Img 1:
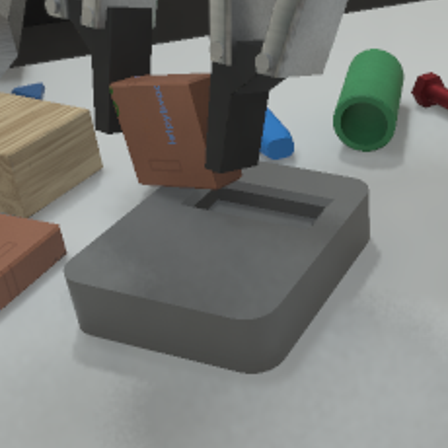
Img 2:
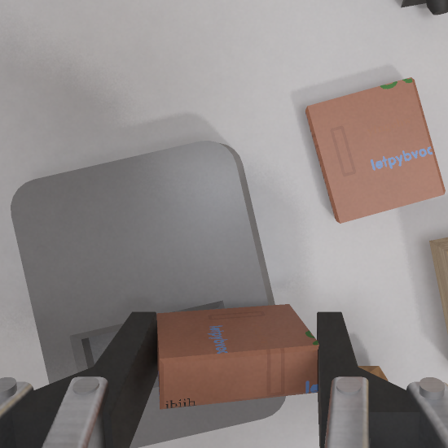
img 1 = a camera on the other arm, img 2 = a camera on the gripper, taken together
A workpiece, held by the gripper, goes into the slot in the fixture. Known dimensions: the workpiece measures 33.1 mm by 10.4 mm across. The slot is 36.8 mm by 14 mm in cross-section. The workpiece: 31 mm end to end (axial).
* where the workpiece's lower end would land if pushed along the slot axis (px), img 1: [192, 195]

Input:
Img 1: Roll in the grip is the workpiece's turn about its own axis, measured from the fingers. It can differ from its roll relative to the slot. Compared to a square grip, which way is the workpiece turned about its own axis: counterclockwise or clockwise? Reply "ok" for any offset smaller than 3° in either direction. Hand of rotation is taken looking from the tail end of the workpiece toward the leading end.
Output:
ok
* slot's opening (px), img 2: [153, 352]
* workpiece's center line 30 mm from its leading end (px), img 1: [161, 80]

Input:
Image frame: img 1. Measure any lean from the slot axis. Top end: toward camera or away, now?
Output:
away

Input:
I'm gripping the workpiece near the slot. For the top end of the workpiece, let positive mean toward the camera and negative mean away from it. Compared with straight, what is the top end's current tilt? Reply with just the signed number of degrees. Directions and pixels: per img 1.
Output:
-13.4

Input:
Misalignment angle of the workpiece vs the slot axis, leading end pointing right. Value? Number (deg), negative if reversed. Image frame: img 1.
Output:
6.5

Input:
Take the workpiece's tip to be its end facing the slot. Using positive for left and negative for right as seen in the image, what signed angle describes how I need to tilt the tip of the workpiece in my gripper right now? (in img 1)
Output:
6.5°
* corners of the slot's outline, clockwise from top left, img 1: [189, 202], [215, 180], [325, 201], [305, 225]
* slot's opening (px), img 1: [258, 201]

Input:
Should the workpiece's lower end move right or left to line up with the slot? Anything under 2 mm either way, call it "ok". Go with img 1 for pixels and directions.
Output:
right

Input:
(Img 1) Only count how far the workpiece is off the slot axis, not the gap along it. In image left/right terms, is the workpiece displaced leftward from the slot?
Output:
Yes
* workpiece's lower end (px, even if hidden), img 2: [224, 327]
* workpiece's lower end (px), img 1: [190, 182]

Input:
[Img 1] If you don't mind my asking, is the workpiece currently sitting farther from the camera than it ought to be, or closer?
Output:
farther
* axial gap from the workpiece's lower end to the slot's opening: 4 mm
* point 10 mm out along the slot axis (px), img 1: [254, 171]
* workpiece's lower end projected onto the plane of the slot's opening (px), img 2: [226, 323]
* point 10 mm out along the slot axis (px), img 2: [144, 364]

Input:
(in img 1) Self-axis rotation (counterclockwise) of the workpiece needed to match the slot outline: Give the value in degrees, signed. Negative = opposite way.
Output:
12.8

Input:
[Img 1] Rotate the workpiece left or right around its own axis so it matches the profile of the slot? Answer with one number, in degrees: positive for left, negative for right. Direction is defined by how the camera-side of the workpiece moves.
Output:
-12.8

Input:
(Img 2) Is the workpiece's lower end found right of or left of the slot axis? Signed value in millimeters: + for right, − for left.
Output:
19

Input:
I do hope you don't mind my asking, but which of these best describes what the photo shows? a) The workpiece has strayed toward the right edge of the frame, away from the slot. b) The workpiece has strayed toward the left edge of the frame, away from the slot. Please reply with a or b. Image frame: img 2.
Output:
a
